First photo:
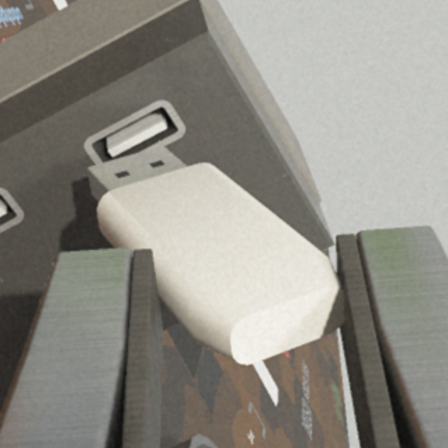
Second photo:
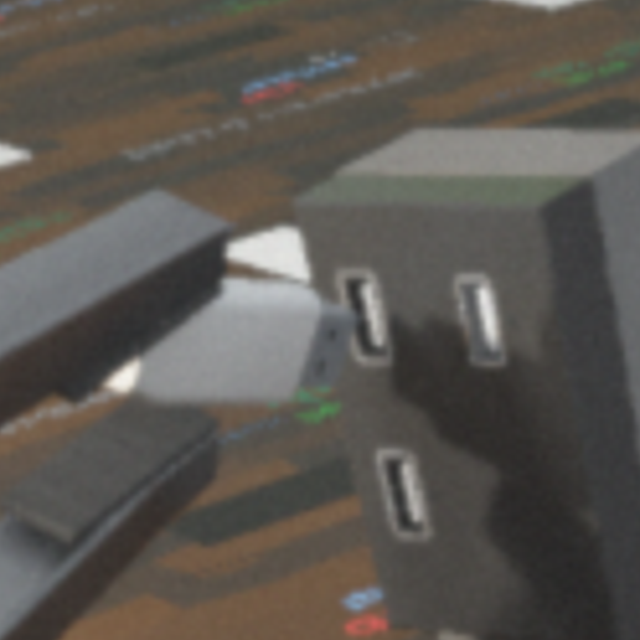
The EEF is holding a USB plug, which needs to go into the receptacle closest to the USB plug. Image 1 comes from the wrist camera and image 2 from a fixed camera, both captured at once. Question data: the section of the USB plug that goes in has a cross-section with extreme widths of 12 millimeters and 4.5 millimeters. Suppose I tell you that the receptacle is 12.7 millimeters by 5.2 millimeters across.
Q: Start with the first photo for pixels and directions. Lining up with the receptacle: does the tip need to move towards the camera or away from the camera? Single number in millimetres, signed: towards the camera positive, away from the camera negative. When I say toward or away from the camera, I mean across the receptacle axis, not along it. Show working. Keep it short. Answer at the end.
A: The first photo: tip at (127, 169), receptacle at (134, 137)
The second photo: tip at (337, 346), receptacle at (365, 317)
Let g be the gap along the axis, d the offset away from the first photo's camera, and s the offset to the right in the first photo
s ≈ -1.7 mm
In the first photo it looks 4.5 mm out along the axis: 0.5 g + 0.87 d + 0.01 s = 4.5
In the second photo it looks 5.9 mm out along the axis: 0.65 g - 0.51 d - 0.57 s = 5.9
Solving: g = 8.0 mm, d = 0.6 mm
So: 0.6
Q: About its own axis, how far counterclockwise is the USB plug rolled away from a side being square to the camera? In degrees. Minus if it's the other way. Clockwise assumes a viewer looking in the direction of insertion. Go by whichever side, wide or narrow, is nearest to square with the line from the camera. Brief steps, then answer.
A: Across its tip, its midline runs from (88, 181) to (165, 158)
Square to the camera, that would run from (98, 199) to (156, 140)
So it's rolled about 33° clockwise
So: -33
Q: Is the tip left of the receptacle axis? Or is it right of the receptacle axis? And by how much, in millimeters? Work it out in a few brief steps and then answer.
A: Tip at (127, 169), receptacle at (134, 137)
Gap along the axis ≈ 8.1 mm
Pushed straight in, it lands at (124, 142)
Its miss has a component of 11.2 px left
Scale that way ≈ 6.6 px/mm
Offset = 11.2 / 6.6 = 1.7 mm
So: 1.7 mm left
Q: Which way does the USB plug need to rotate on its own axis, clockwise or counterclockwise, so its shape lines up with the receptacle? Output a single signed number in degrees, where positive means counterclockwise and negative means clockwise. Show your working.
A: Across its tip, its midline runs from (88, 181) to (165, 158)
Matched to the receptacle, that would run from (94, 194) to (160, 144)
So it's rolled about 23° clockwise
So: 23
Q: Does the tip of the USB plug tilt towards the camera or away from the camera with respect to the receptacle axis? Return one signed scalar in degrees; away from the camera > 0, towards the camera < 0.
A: 8
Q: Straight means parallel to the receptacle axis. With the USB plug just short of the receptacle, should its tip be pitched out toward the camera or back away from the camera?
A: Out toward the camera
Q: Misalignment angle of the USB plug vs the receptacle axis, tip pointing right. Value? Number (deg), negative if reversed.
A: -18
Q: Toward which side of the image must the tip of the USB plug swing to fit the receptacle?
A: Right
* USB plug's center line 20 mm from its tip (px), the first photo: (182, 222)
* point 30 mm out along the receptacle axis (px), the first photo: (150, 252)
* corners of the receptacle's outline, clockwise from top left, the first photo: (89, 144), (163, 105), (179, 130), (107, 169)
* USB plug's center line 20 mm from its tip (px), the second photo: (256, 343)
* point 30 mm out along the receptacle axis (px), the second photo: (251, 383)
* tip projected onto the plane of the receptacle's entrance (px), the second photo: (366, 328)
